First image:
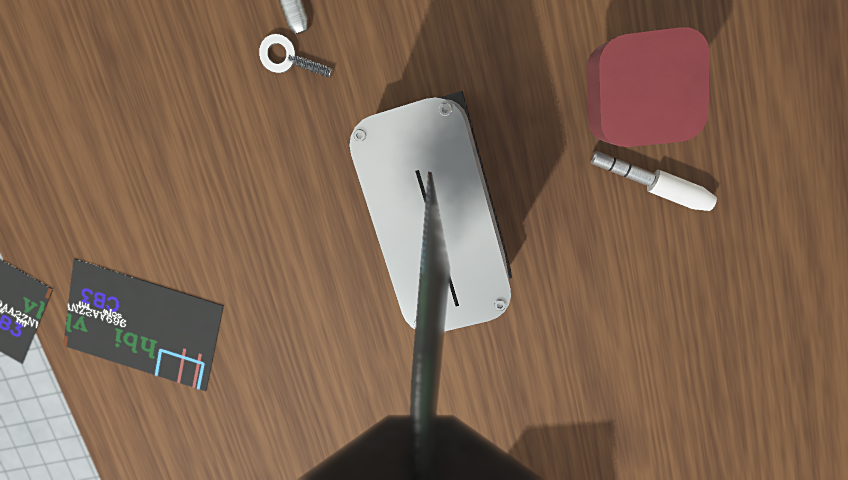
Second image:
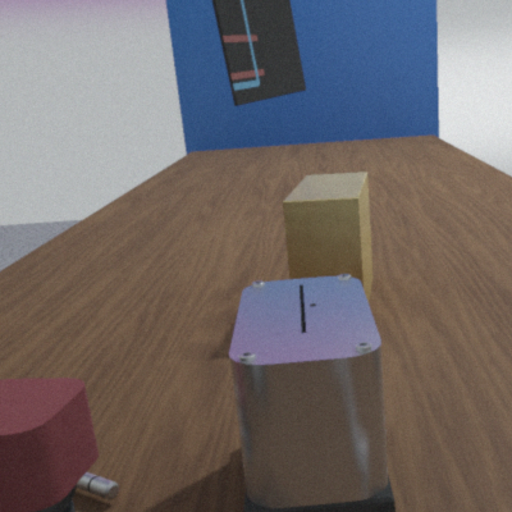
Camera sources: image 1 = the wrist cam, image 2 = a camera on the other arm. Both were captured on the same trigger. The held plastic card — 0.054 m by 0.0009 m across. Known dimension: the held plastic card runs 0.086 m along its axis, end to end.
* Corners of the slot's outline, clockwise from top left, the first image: (415, 173), (419, 172), (458, 303), (455, 304)
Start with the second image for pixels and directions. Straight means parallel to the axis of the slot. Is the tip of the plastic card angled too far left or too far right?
Too far right
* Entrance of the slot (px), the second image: (302, 306)
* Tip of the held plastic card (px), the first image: (421, 278)
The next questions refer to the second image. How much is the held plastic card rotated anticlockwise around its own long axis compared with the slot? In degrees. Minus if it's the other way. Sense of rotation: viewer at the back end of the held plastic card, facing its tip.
-21
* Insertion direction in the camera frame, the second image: [0.06, 0.94, 0.35]
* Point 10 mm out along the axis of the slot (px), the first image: (435, 246)
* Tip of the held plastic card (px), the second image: (274, 97)
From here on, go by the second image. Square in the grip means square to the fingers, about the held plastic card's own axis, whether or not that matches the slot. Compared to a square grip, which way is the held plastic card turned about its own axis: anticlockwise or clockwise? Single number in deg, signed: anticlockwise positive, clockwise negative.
-4
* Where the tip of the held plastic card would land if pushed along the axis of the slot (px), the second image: (294, 312)
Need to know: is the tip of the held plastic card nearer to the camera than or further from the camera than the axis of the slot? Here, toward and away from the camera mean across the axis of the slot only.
Nearer
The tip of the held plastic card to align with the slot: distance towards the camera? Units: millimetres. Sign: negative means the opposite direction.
-6.3
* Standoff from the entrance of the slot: 66.7 mm
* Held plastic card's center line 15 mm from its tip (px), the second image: (263, 43)
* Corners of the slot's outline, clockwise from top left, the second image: (299, 285), (303, 285), (306, 331), (301, 332)
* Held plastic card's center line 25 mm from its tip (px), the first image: (421, 312)
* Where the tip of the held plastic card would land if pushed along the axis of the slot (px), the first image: (440, 222)
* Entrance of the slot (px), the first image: (437, 240)
